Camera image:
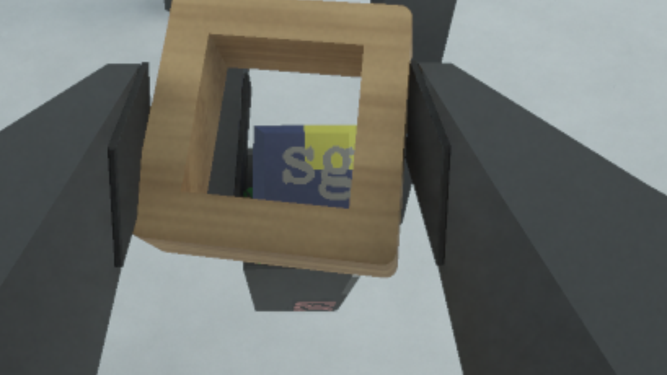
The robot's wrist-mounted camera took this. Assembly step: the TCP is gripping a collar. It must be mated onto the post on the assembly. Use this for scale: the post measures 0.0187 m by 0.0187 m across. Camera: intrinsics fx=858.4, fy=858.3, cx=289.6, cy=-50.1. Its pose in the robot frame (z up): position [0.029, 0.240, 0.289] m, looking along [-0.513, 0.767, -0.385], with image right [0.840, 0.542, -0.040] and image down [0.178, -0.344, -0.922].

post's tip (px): (307, 175)
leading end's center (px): (288, 143)
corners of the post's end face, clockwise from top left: (264, 133), (348, 132), (352, 219), (263, 220)
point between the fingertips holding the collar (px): (279, 111)
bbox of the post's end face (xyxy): [263, 132, 352, 220]
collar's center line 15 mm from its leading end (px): (275, 116)
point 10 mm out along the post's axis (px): (309, 161)
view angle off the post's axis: 13°
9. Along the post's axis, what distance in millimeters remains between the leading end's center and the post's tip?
Can't tell exactly when looking along the axis: about 4 to 20 mm. A side view would help.
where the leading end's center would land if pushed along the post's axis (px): (287, 162)
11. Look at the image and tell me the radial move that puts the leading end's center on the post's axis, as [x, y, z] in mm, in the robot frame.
[3.6, 0.4, -1.5]
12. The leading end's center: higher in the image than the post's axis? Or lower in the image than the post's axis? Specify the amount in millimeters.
higher, 2.1 mm
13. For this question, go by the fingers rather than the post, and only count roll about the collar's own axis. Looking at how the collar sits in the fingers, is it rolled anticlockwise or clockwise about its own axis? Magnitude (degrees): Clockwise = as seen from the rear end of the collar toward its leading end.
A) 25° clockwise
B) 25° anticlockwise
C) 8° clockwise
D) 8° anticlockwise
C
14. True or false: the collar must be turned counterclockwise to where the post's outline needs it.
True
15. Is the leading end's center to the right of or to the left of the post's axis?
left
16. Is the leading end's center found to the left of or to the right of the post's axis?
left
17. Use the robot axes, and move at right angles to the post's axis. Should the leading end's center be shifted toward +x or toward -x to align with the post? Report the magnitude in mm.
+x, 3.6 mm
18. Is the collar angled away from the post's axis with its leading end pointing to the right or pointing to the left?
right
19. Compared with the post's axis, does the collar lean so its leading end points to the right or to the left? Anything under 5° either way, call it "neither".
right
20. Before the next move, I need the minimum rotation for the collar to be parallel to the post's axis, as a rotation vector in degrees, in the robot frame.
[-3, 5, 5]
